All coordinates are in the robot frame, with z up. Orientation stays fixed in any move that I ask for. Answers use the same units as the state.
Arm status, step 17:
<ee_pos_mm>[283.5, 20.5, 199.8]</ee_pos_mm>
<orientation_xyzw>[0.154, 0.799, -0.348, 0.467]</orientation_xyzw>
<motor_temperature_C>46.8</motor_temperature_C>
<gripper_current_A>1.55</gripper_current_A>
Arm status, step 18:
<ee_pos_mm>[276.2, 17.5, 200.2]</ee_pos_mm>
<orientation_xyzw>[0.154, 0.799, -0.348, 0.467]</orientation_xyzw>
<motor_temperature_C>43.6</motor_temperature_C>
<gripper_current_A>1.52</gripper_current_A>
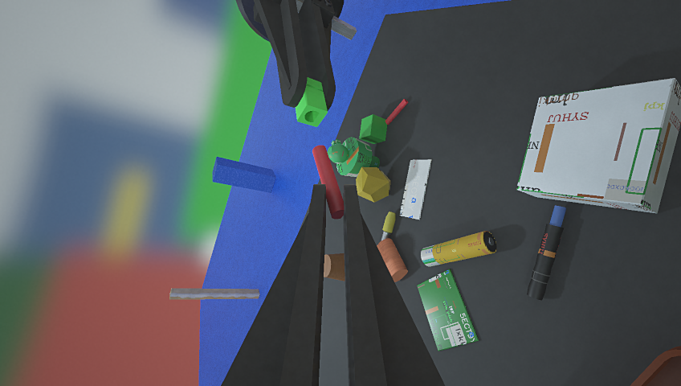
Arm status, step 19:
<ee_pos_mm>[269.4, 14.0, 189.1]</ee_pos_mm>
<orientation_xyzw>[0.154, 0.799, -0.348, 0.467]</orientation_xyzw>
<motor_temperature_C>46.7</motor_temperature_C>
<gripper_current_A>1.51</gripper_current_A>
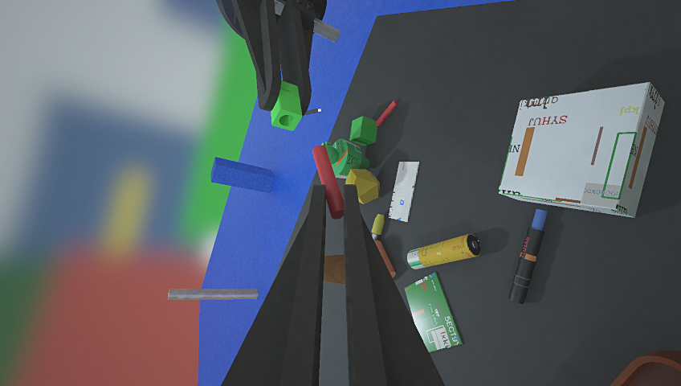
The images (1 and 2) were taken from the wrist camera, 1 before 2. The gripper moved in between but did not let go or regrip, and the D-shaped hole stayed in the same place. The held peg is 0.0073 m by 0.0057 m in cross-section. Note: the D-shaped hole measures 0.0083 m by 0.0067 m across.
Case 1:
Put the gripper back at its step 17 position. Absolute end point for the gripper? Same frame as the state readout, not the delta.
[283.5, 20.5, 199.8]
